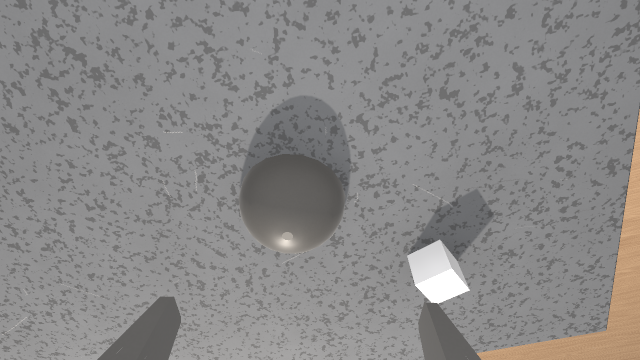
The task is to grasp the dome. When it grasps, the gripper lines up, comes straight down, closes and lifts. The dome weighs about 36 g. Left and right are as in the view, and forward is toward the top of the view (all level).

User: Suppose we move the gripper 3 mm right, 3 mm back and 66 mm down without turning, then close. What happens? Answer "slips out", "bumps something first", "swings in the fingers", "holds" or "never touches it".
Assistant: slips out

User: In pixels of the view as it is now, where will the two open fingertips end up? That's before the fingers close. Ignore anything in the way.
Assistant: (232, 198) and (395, 202)

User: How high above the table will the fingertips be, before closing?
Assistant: 20 mm

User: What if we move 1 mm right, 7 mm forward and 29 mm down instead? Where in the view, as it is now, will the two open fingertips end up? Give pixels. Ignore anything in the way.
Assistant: (202, 235) and (408, 239)
